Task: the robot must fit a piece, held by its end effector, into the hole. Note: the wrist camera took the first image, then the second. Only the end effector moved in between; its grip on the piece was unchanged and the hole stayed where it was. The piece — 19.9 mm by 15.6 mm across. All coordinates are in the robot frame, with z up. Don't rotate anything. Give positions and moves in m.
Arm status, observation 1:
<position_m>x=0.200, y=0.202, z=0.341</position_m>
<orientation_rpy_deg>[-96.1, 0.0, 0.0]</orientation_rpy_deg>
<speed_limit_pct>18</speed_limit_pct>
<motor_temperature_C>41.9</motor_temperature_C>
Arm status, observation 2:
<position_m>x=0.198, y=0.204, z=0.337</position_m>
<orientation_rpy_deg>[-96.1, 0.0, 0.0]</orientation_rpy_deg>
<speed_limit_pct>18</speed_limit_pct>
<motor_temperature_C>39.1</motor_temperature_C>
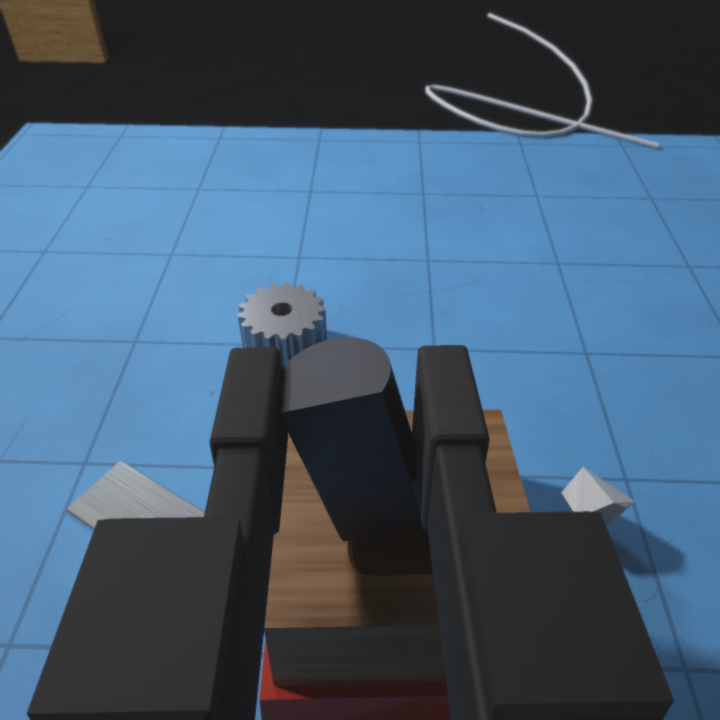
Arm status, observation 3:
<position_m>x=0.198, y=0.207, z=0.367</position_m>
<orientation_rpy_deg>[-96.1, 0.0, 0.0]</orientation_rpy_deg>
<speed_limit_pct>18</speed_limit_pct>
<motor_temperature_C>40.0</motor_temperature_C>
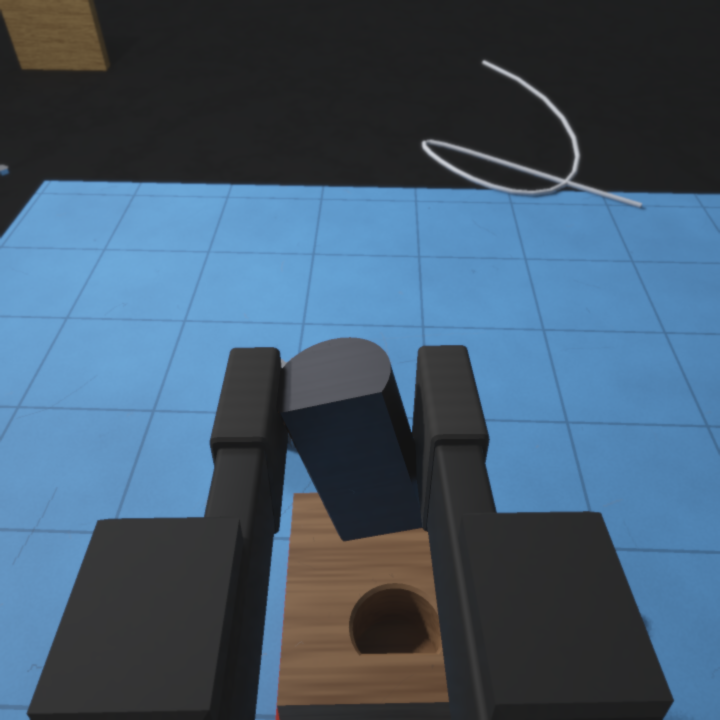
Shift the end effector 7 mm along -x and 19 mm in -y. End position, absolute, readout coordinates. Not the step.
x=0.191, y=0.188, z=0.367
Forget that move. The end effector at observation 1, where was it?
x=0.200, y=0.202, z=0.341
